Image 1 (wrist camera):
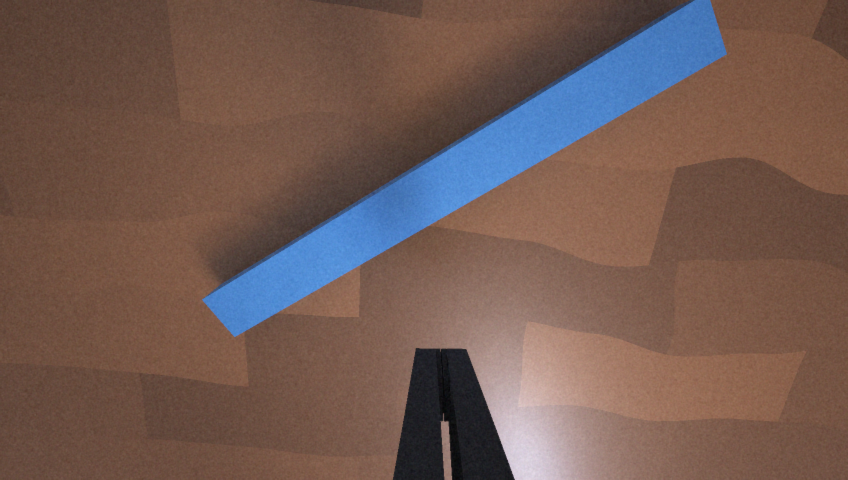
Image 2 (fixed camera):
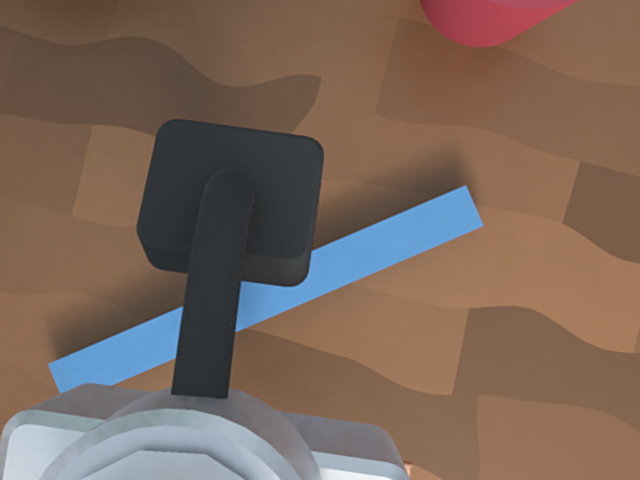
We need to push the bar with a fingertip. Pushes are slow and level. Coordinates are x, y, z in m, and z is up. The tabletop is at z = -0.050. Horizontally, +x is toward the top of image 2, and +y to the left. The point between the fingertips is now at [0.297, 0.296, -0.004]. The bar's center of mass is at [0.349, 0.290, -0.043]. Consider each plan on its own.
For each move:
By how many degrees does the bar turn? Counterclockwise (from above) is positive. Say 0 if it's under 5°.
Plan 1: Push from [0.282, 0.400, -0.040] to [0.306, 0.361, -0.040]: 0
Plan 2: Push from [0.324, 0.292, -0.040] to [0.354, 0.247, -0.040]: 0
